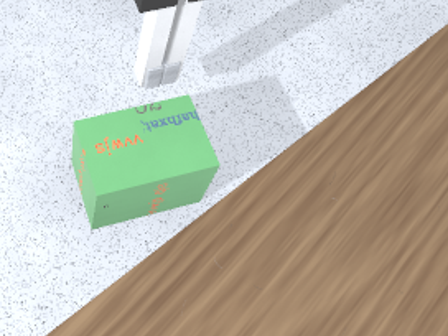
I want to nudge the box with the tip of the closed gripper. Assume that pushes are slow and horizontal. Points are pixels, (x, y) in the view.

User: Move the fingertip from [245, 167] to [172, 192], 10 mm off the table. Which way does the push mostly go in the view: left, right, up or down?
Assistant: left

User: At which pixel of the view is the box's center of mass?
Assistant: [139, 163]

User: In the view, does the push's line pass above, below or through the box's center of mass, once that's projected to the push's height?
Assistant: Below it

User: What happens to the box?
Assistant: It slides, and turns clockwise by about 15° (seen from above).
